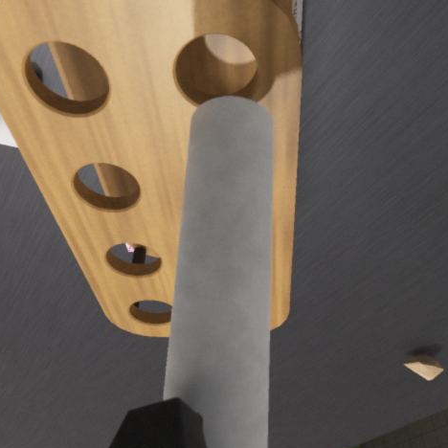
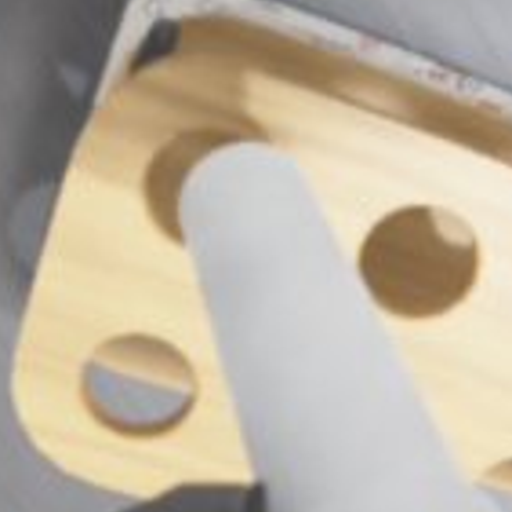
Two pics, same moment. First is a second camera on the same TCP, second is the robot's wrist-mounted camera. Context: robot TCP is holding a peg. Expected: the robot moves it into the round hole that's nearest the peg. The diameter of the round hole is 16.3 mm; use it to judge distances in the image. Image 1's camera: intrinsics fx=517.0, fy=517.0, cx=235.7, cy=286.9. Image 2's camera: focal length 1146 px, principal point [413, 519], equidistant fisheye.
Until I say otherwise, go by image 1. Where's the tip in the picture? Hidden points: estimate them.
[232, 119]

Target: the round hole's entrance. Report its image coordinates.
[216, 75]

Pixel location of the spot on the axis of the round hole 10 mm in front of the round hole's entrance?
[214, 107]

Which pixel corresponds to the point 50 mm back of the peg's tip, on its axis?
[217, 375]

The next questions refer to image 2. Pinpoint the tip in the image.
[242, 199]

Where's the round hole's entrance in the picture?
[205, 190]

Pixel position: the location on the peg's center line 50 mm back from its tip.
[336, 434]

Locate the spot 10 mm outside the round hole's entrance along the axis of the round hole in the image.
[203, 215]

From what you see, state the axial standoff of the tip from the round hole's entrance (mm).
8.6 mm

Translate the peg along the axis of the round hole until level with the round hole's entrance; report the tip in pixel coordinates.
[243, 179]

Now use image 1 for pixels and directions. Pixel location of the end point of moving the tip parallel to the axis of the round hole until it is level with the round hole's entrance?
[233, 92]

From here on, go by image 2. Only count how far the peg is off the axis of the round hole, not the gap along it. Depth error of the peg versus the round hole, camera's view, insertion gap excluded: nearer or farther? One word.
nearer

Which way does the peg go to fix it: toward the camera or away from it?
Away from the camera, 1.8 mm.

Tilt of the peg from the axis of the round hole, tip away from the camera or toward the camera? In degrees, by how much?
Toward, 5 degrees

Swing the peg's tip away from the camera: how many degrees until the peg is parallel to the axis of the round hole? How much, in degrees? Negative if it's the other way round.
5

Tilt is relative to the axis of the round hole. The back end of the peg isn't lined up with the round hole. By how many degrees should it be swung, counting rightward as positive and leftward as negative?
-10°

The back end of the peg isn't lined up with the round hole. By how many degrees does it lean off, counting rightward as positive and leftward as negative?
+10°

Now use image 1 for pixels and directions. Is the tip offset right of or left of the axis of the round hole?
Right

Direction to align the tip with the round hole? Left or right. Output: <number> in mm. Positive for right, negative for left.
-3.5

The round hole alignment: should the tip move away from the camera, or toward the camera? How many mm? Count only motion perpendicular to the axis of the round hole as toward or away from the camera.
Toward, 3.6 mm

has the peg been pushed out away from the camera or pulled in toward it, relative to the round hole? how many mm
pushed out away from the camera, 3.6 mm
